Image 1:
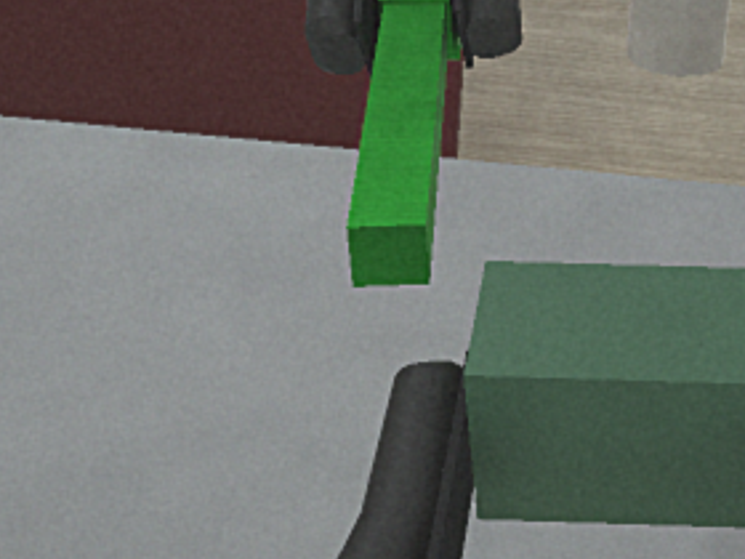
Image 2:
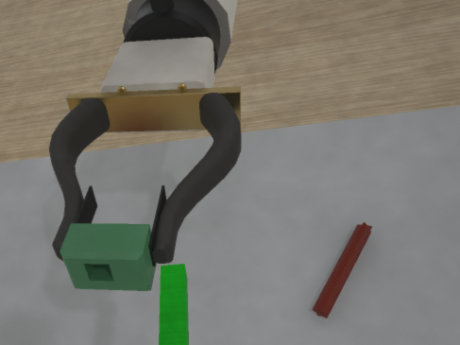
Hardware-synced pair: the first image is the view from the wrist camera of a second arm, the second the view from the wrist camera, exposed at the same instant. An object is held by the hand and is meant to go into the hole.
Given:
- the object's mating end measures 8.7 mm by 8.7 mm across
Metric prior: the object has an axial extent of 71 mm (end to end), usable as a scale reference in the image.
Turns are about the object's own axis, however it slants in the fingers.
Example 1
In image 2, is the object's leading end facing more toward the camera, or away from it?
away
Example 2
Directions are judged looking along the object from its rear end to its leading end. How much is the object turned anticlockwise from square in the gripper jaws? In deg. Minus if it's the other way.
6.0
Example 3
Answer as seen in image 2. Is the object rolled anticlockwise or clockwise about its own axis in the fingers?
anticlockwise
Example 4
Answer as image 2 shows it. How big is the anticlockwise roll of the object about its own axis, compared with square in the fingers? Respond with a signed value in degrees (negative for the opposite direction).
6.0
